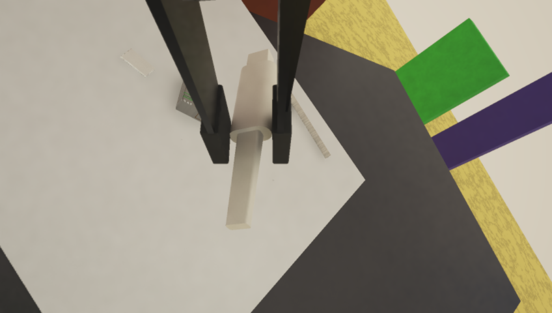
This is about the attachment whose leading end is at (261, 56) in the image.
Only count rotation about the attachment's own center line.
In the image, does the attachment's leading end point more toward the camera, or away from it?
away
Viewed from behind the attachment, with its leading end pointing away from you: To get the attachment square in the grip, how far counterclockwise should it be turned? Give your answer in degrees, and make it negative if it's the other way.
-21
